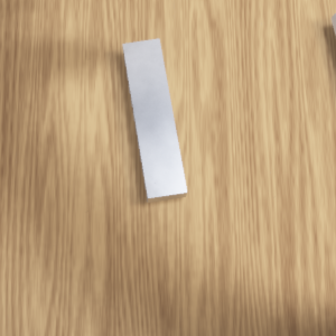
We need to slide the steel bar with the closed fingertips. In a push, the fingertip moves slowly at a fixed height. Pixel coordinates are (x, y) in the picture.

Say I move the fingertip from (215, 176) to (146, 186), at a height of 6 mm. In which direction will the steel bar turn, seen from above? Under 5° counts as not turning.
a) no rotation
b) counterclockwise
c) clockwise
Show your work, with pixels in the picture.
In the picture, it goes mostly left.
The center of mass is at (153, 119).
The push's line passes below the center of mass.
Pushing left, below the center of mass, turns it clockwise.
Answer: c
